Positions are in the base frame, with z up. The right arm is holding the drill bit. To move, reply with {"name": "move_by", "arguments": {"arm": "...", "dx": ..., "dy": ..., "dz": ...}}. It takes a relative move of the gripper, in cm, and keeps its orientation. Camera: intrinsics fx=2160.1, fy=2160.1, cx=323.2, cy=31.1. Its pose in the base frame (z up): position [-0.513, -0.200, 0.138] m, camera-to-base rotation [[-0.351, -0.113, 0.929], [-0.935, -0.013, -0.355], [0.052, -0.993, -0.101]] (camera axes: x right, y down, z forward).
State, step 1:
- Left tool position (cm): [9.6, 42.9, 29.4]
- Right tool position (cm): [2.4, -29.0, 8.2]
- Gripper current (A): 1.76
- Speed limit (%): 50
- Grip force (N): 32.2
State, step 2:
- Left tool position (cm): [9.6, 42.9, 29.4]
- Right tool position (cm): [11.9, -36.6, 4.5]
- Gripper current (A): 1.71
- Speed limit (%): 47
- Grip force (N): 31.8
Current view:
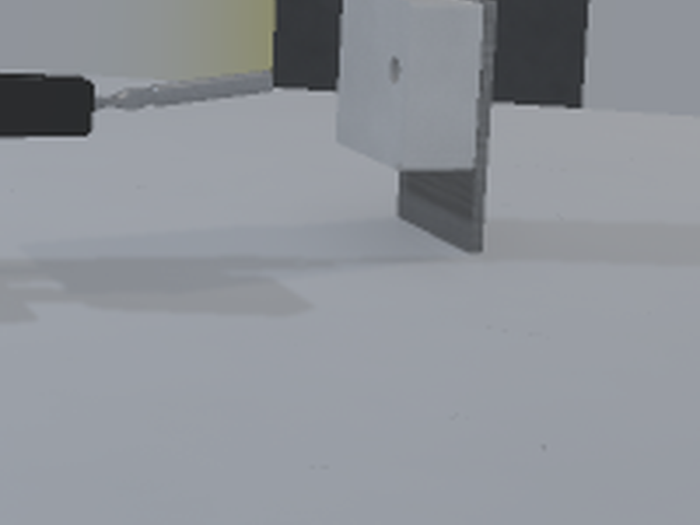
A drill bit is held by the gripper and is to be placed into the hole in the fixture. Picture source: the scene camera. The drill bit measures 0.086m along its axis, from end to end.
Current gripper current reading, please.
1.71 A

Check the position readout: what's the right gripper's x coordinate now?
11.9 cm

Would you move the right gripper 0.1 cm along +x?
{"name": "move_by", "arguments": {"arm": "right", "dx": 0.1, "dy": 0.0, "dz": 0.0}}
